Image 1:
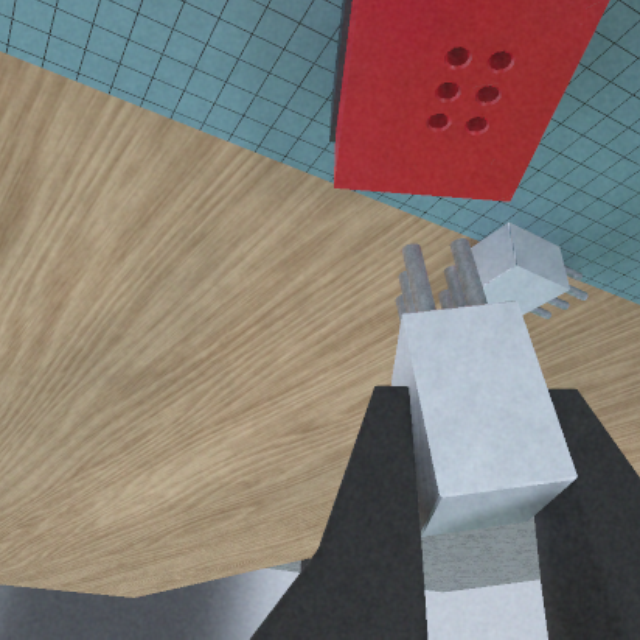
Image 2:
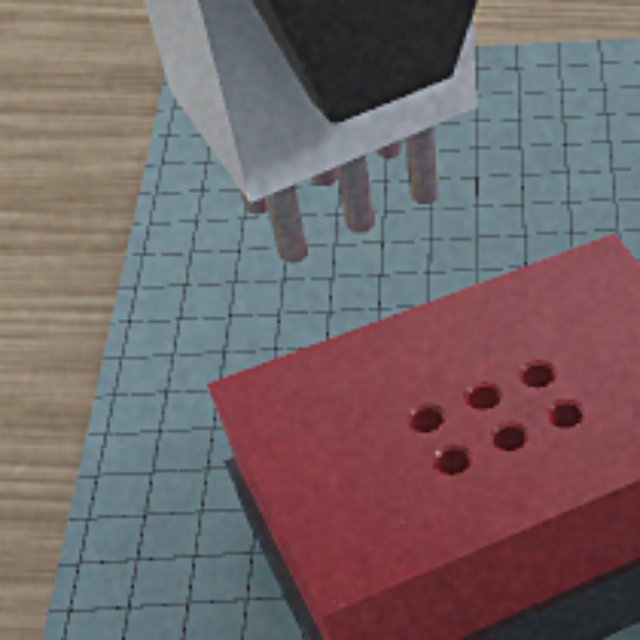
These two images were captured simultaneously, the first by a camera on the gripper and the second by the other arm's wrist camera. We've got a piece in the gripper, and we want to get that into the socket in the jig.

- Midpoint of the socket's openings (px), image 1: (468, 94)
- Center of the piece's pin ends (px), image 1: (429, 272)
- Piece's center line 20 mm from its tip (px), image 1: (457, 382)
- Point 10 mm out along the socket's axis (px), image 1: (474, 130)
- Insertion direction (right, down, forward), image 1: [0.02, -0.79, 0.62]
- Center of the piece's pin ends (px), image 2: (342, 198)
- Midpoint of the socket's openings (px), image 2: (496, 415)
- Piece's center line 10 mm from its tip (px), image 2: (330, 129)
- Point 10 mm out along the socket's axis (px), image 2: (489, 361)
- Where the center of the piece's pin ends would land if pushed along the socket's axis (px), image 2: (389, 410)
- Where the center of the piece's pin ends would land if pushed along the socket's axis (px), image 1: (418, 134)

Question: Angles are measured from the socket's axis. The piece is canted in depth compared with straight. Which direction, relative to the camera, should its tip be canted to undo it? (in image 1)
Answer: Away from the camera

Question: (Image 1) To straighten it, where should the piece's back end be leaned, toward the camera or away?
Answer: It should be leaned toward the camera.

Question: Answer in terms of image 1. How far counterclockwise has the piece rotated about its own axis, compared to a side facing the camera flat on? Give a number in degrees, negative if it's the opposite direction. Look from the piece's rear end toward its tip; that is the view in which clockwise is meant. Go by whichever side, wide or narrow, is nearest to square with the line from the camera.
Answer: -14

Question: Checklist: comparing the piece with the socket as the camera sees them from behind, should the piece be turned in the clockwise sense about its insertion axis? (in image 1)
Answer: Yes

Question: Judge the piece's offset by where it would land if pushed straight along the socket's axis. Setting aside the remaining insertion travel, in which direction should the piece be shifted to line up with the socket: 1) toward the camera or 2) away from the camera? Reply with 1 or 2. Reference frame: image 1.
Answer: 1

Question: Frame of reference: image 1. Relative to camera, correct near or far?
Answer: Near

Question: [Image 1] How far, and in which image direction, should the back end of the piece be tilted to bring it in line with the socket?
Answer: 8° to the left

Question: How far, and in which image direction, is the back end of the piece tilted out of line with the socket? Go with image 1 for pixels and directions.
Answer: 8° to the right

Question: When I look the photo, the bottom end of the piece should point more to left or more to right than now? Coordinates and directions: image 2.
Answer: right

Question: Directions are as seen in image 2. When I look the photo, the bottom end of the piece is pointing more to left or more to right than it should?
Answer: left

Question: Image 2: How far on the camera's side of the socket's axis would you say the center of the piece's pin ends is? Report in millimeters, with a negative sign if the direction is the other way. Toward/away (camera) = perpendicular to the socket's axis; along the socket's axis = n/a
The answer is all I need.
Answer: -3.9
